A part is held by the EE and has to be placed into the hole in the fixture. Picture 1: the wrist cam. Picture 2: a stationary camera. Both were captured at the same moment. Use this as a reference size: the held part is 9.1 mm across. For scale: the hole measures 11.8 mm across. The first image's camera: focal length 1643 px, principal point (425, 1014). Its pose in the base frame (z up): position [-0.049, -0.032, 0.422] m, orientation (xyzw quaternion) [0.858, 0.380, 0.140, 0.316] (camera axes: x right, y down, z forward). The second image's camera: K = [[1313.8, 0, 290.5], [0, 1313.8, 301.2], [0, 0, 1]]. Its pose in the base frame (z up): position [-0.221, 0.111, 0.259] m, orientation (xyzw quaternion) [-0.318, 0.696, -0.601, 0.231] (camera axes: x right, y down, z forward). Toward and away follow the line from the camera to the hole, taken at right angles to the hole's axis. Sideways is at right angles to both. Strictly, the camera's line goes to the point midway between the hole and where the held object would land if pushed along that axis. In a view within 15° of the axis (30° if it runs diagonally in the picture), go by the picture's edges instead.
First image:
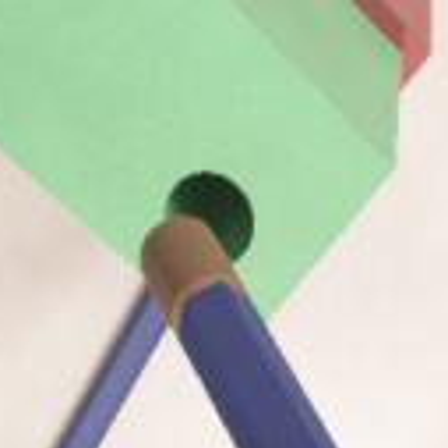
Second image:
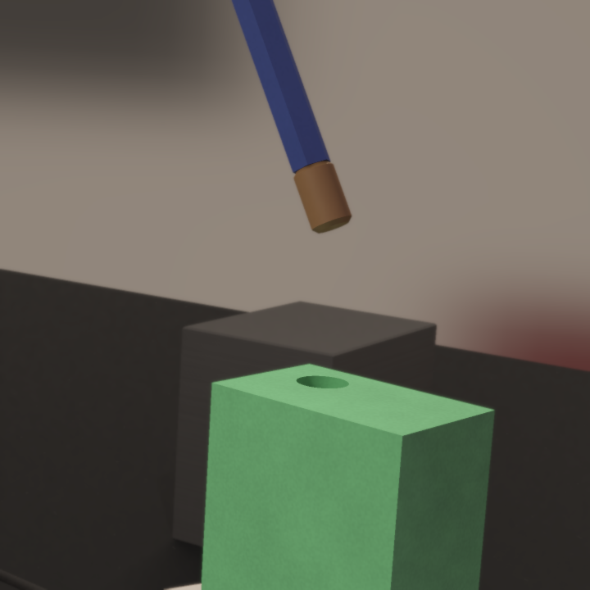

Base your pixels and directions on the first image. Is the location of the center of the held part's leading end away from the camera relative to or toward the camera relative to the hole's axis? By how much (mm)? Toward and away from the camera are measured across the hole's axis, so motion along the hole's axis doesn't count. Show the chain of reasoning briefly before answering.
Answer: The first image: leading end at (176, 250), hole at (209, 220)
The second image: leading end at (333, 227), hole at (322, 382)
Let g be the gap along the axis, d the offset away from the first image's camera, and s the offset to the right in the first image
s ≈ -2.4 mm
In the first image it looks 4.3 mm out along the axis: 0.28 g + 0.96 d + 0.02 s = 4.3
In the second image it looks 33.0 mm out along the axis: 0.97 g + 0.21 d + 0.09 s = 33.0
Solving: g = 35.5 mm, d = -5.8 mm
So: toward, 5.8 mm

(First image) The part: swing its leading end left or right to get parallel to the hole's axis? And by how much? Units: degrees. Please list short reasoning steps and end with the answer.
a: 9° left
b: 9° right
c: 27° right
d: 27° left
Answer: Leading end at (176, 250)
30 mm back along its center line: (264, 408)
If it were straight, that would be at (140, 343)
The difference has a component of 140.4 px right
At about 10.35 px/mm, that's 140.4 / 10.35 = 13.6 mm
Its back end leans asin(13.6 / 30) = 27° that way, so its leading end points left
So: c

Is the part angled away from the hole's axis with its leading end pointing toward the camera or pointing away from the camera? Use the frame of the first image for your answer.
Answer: toward
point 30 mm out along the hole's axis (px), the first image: (183, 294)
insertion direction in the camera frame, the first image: [0.00, -0.65, 0.76]
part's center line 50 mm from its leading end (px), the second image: (256, 11)
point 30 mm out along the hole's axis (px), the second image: (331, 248)
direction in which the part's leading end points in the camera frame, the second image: [0.33, 0.94, -0.08]
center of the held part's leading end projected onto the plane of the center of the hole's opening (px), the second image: (322, 388)
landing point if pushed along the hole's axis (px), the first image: (207, 167)
